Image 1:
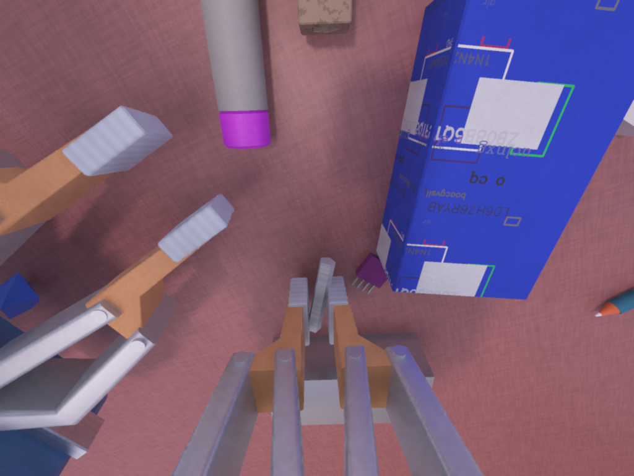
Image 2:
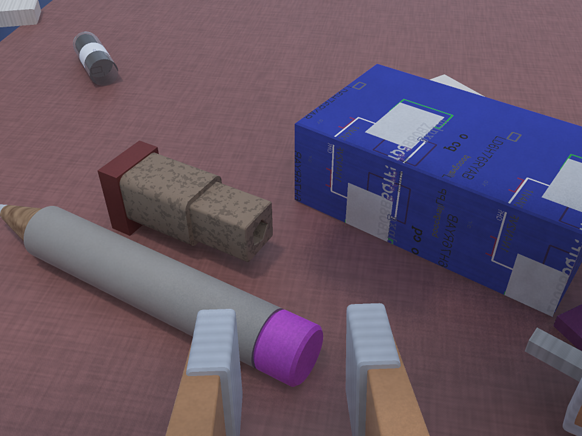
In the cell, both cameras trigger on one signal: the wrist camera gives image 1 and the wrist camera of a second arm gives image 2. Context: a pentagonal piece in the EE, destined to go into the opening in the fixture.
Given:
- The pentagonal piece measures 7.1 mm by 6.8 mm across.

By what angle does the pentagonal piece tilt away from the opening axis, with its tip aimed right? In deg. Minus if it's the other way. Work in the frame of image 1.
11
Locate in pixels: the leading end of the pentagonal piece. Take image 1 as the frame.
(327, 261)
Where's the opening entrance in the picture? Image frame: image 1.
(324, 29)
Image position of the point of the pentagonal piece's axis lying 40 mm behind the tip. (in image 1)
(313, 327)
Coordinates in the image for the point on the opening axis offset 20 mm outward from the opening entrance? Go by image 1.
(325, 101)
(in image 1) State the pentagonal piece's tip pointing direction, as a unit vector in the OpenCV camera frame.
[0.16, -0.89, -0.43]
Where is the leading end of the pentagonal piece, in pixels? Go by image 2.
(531, 338)
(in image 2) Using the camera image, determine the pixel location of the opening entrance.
(260, 232)
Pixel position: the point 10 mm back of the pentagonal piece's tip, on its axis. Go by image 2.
(569, 359)
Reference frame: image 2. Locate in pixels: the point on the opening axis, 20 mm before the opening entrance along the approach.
(316, 254)
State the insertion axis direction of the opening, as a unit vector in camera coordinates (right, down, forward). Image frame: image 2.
[-0.86, -0.32, 0.39]
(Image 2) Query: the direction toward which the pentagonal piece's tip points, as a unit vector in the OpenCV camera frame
[-0.75, -0.42, 0.51]
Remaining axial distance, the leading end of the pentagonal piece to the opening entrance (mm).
84.2 mm
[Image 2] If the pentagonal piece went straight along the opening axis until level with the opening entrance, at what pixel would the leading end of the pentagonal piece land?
(260, 232)
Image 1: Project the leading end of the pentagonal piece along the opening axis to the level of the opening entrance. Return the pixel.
(324, 29)
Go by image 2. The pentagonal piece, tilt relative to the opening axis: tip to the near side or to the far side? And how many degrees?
far side, 8 degrees
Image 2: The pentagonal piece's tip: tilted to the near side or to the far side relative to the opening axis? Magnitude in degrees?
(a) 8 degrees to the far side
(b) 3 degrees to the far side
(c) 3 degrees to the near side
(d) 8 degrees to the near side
a
